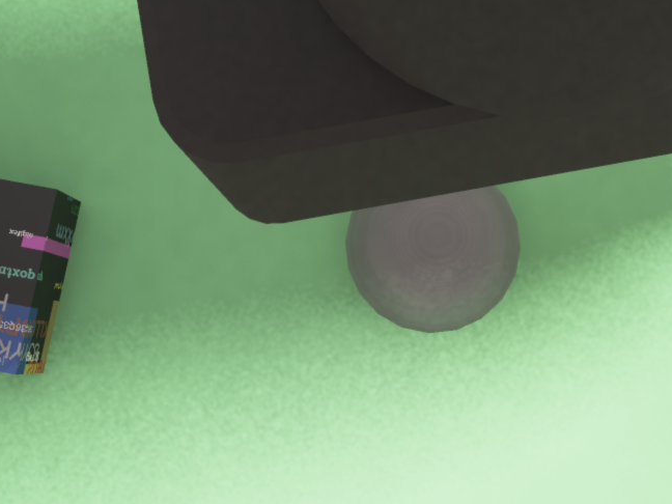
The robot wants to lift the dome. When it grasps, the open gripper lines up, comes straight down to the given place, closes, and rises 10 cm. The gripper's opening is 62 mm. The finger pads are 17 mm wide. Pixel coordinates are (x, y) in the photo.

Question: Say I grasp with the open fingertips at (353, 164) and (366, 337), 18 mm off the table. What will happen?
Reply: It slips out as the fingers close.
